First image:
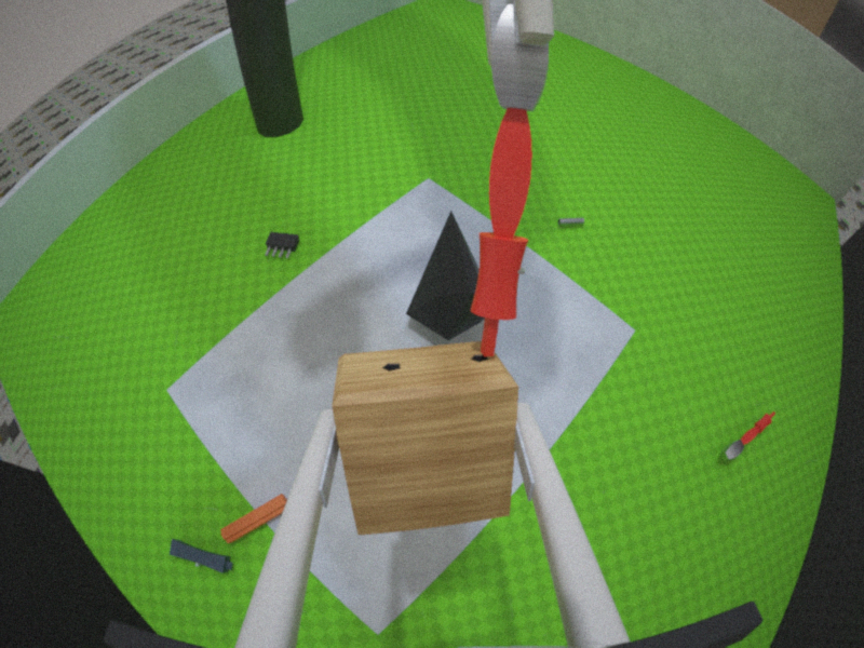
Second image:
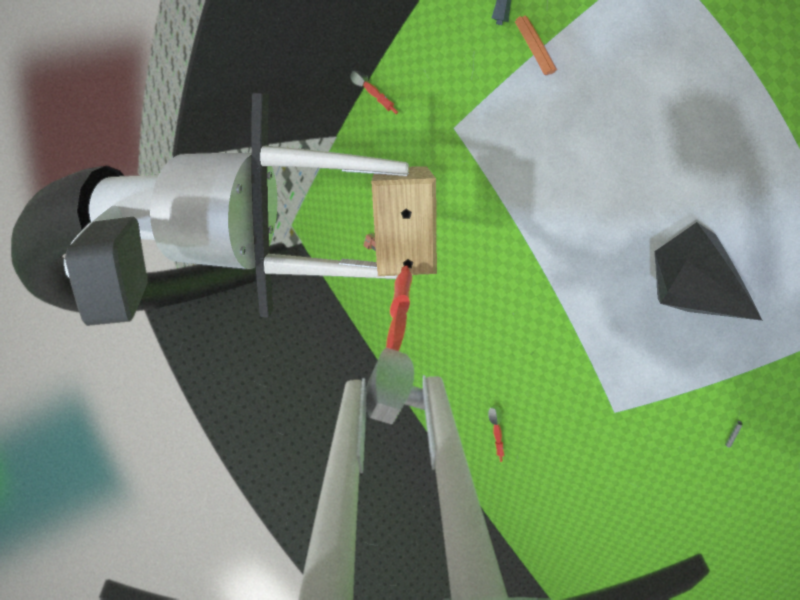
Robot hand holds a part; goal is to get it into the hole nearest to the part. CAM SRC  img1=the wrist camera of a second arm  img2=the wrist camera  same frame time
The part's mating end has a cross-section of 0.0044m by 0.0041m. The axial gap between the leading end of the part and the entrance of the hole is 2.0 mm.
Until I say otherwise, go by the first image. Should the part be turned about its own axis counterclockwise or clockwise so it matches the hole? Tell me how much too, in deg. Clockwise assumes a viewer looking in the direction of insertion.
23° counterclockwise
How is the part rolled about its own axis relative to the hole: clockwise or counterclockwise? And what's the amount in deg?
23° clockwise
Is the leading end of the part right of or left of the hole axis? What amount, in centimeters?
0.24 cm right
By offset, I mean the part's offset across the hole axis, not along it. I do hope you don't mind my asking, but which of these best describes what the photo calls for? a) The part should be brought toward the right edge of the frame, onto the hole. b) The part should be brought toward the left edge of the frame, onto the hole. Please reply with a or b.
b
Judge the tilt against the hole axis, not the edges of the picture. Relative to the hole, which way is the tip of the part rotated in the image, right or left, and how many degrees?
Left, 7 degrees
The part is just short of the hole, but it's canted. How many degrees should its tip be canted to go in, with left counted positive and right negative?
-7°
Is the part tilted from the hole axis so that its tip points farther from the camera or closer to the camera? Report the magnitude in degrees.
4° farther
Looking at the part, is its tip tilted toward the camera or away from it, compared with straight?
away
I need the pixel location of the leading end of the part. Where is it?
(487, 353)
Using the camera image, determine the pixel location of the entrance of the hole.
(479, 358)
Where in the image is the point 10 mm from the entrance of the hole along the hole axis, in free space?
(479, 326)
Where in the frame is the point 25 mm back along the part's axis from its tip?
(499, 271)
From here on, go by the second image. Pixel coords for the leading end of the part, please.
(405, 269)
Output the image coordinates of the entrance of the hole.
(408, 264)
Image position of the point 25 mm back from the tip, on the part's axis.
(401, 295)
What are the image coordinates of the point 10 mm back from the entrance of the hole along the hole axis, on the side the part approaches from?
(408, 271)
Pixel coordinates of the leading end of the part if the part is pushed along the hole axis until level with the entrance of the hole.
(404, 268)
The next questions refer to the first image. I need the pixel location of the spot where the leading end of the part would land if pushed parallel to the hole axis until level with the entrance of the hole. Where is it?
(487, 359)
